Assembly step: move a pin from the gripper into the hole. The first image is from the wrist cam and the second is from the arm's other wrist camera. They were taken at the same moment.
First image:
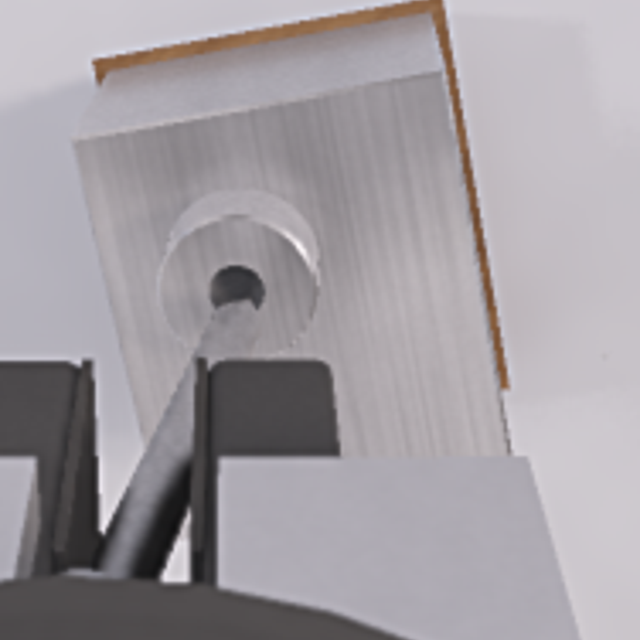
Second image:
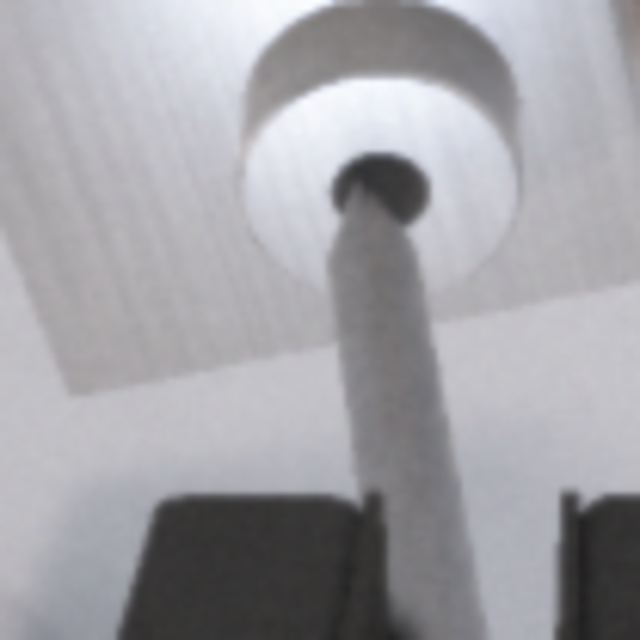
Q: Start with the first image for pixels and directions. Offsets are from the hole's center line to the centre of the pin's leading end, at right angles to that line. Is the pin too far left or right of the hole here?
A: right

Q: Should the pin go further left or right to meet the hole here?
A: left

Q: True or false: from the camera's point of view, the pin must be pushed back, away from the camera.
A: False

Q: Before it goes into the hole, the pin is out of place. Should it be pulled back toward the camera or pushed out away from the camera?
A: Pulled back

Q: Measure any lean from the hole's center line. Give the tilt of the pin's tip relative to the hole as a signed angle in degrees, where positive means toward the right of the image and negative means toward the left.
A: +6.1°

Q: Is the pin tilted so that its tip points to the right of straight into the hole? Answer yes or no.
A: yes
